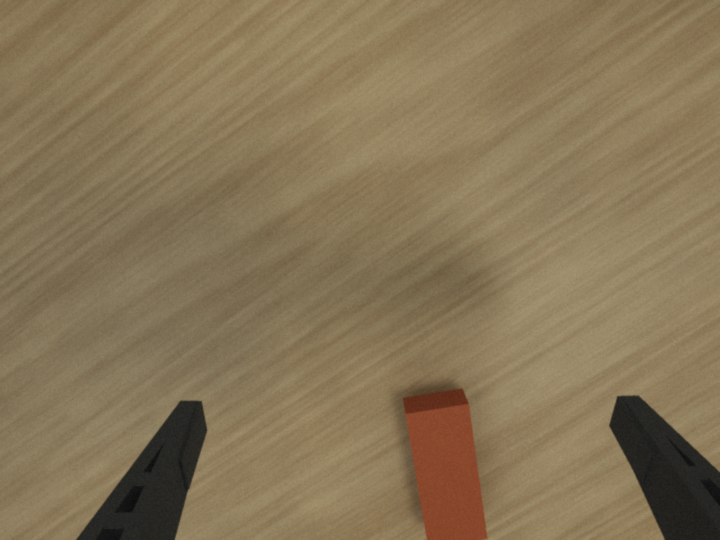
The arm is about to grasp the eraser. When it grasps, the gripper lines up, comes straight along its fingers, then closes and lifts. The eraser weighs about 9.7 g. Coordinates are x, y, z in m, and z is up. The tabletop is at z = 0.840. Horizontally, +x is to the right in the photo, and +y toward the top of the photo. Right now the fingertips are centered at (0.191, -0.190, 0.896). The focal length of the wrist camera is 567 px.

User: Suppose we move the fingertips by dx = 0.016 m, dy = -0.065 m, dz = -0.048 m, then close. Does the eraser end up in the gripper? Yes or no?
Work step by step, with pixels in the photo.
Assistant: Open fingertips: (300, 515) and (578, 511)
Their height above the table: 0.008 m
Way in: clear.
The fingers overlap it by 0.005 m from their tips.
Width at the pads: 0.021 m
Once gripped, the pads press on it head-on.
Weight: about 9.7 g
Center of mass: (445, 468)
The pads can hold that.
Answer: Yes
